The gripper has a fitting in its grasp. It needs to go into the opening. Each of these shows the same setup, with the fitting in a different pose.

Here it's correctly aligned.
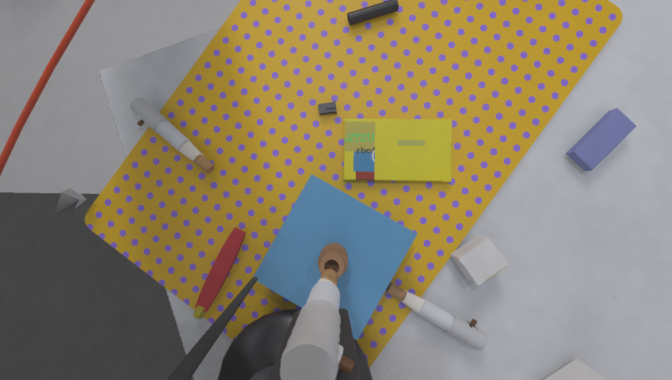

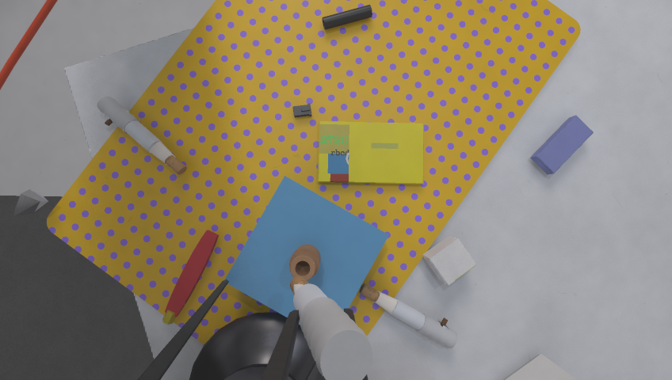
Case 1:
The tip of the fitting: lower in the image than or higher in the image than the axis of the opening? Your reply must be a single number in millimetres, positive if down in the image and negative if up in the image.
3
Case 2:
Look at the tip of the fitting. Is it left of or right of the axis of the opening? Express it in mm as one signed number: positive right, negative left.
0

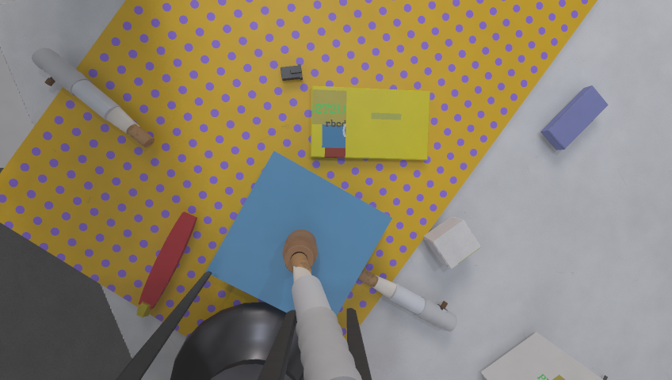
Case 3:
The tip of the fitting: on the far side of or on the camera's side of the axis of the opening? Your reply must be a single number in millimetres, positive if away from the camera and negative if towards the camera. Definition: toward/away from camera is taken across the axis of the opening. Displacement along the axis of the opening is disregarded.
0
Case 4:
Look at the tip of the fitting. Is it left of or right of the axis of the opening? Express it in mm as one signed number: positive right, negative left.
0

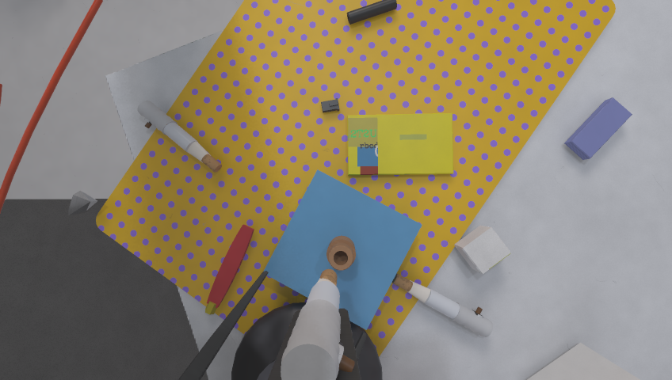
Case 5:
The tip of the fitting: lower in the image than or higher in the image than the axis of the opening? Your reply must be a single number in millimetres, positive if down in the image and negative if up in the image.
4
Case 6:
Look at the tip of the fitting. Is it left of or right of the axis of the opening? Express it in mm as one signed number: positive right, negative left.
-6

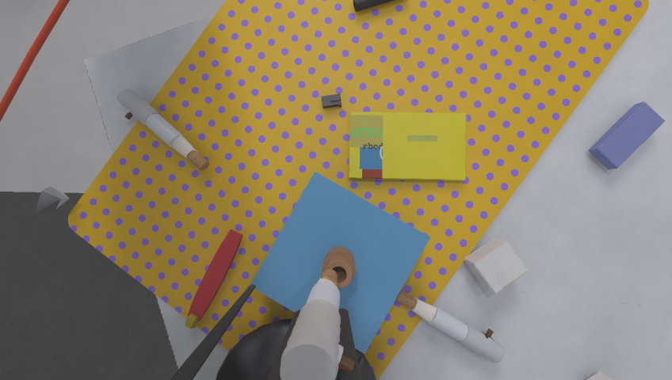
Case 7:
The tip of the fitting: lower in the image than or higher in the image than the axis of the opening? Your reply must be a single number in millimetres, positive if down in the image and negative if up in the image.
0
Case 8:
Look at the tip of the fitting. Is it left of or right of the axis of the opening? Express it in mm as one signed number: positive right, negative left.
-5

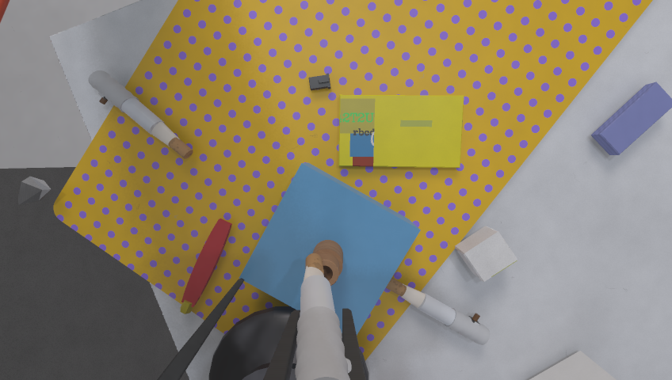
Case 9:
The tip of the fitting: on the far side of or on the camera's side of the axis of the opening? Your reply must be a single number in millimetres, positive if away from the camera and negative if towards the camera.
-7
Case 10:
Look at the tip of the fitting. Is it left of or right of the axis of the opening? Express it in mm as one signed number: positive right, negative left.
-7

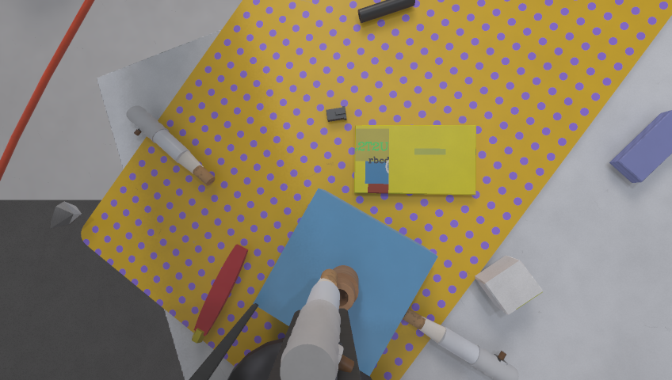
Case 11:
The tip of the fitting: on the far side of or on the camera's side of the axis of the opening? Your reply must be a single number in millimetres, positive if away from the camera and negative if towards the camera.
-9
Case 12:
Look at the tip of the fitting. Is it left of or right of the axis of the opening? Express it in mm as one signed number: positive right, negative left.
-8

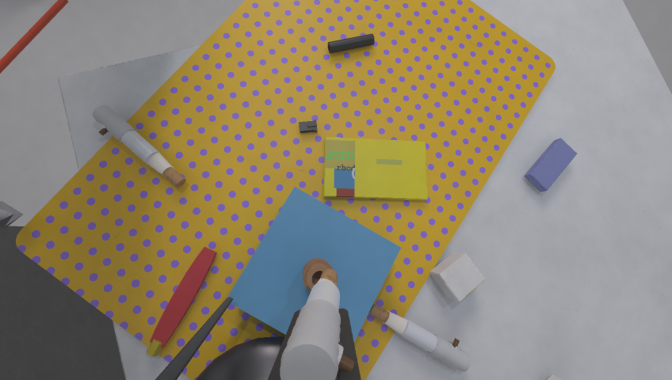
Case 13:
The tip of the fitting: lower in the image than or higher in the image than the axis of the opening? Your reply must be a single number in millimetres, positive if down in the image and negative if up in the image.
-2
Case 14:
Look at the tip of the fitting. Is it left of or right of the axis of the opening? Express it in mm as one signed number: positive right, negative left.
4
